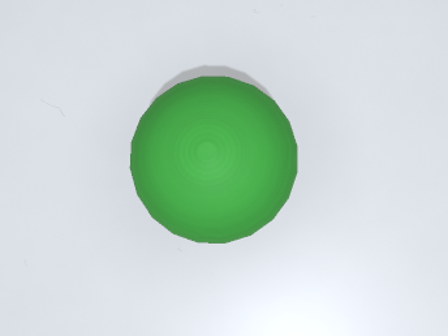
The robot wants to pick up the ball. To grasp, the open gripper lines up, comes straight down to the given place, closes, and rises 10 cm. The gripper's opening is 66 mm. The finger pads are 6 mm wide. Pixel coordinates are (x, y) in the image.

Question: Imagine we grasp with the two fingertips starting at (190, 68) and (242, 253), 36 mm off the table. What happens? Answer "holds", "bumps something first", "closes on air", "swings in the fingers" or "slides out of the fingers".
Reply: holds
